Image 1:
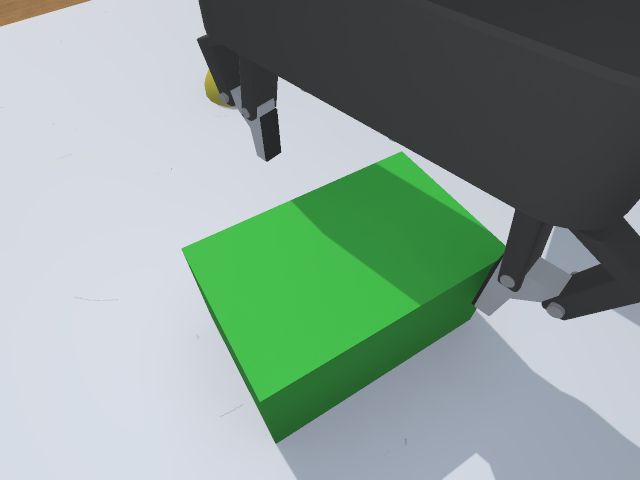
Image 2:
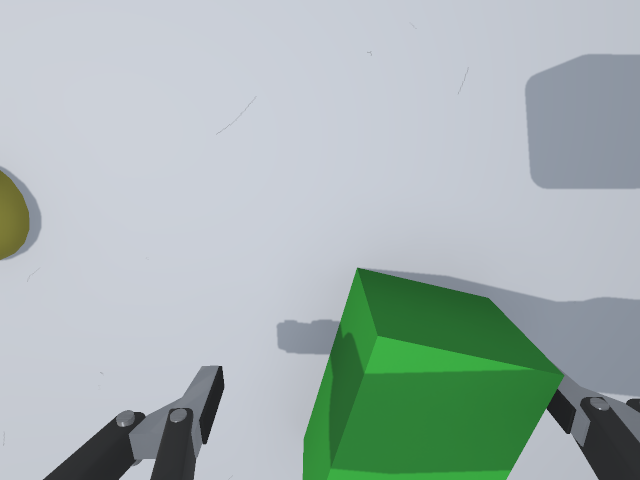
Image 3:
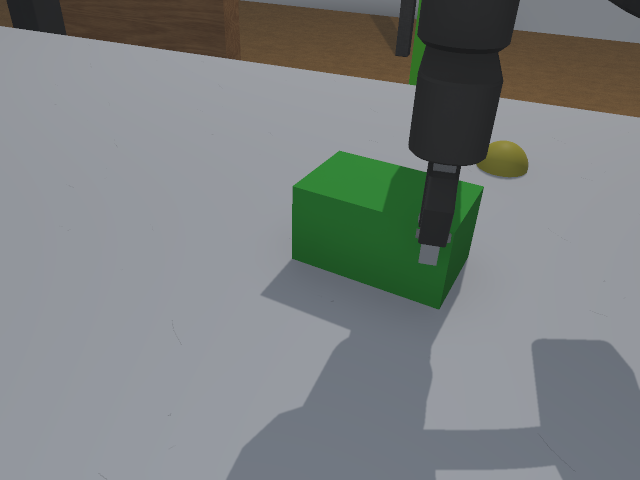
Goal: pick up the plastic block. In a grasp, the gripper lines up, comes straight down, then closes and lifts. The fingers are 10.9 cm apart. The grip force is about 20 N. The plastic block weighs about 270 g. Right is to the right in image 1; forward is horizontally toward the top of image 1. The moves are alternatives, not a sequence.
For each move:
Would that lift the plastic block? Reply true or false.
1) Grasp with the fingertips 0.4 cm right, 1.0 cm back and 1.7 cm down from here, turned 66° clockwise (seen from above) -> false
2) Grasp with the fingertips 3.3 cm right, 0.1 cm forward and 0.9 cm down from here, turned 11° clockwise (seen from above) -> false
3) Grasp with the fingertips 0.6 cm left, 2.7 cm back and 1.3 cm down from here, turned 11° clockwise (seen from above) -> true
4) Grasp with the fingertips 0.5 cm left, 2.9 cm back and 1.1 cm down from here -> true
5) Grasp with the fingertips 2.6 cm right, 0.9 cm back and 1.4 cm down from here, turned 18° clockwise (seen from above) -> true
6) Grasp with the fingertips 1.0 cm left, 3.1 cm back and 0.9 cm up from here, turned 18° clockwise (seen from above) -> true
